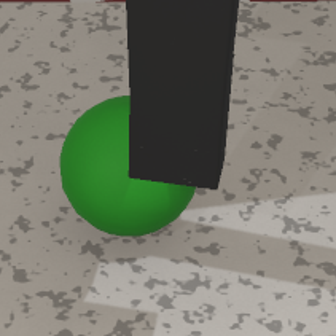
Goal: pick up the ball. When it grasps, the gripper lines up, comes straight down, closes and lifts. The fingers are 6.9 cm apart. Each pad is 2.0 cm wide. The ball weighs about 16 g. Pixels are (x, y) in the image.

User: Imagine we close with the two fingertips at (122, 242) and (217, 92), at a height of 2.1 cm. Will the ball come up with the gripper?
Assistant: Yes
